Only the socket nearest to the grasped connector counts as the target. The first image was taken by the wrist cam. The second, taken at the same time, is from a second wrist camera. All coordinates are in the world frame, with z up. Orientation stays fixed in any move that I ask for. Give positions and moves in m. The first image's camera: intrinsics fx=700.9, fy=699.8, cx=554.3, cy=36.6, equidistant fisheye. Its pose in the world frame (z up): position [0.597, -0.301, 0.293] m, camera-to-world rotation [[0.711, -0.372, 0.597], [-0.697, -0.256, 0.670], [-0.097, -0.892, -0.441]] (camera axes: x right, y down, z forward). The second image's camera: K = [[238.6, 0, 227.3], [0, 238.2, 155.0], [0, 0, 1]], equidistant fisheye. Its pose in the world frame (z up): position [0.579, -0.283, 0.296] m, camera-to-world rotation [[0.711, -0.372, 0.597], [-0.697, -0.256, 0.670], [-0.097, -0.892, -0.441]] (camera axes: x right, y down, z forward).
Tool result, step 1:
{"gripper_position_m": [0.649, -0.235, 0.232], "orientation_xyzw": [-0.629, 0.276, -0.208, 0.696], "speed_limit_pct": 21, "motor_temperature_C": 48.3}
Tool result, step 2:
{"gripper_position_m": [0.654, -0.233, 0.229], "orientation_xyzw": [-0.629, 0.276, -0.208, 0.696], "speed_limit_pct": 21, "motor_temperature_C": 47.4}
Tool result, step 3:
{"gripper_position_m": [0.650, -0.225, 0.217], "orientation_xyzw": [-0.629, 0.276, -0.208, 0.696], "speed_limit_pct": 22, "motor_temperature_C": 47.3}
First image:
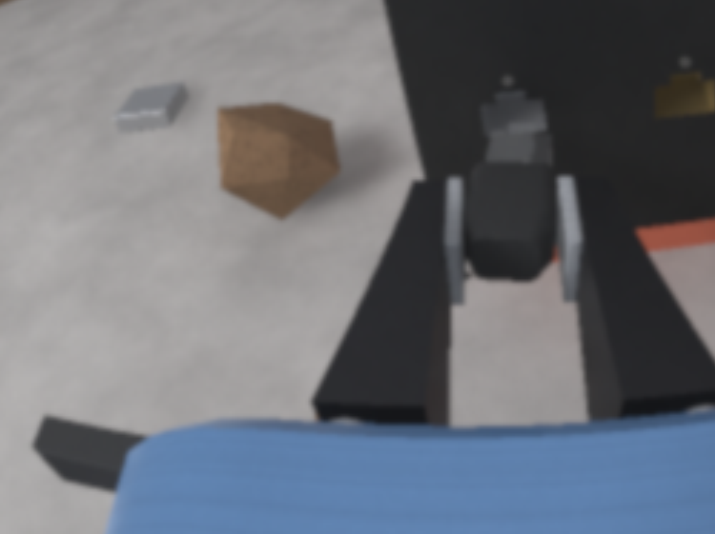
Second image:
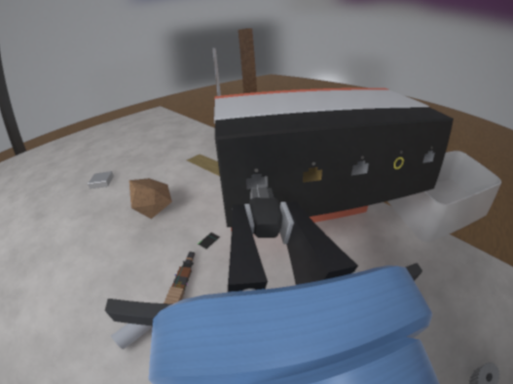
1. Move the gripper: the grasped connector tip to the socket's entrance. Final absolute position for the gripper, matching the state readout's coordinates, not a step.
[0.653, -0.220, 0.220]

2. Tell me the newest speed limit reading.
22%
